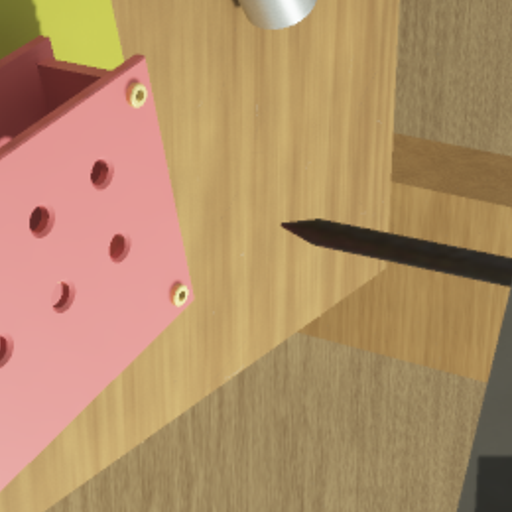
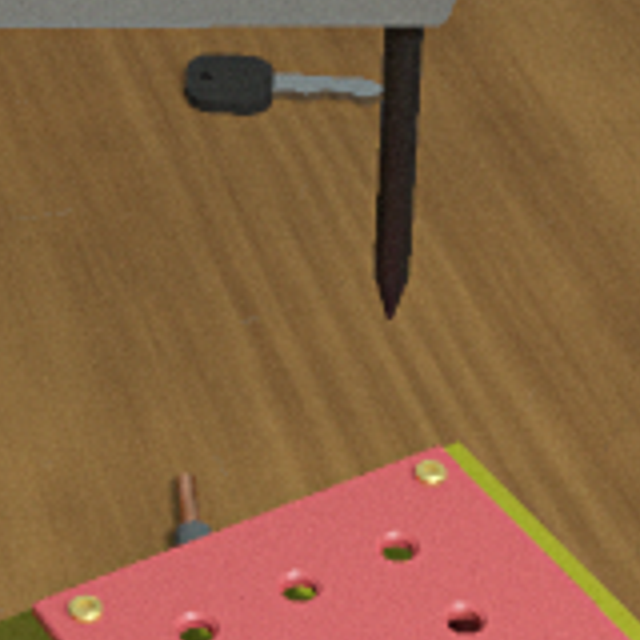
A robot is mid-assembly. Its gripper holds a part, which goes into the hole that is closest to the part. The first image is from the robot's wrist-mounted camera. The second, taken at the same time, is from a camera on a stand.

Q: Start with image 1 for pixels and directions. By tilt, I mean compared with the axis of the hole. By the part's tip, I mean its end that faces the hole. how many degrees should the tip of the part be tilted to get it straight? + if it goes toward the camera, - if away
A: +2.0°
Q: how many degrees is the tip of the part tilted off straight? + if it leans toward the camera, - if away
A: -2.0°
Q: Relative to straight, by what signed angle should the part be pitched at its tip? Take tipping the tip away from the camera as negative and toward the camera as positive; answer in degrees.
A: +2.0°
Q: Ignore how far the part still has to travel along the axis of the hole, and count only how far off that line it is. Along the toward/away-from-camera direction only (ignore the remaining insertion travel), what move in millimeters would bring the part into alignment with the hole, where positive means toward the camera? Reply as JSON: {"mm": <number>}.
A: {"mm": -4}
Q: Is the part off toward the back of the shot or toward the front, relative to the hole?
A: Toward the front
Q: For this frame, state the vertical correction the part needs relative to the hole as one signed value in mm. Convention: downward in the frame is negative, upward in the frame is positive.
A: +2 mm
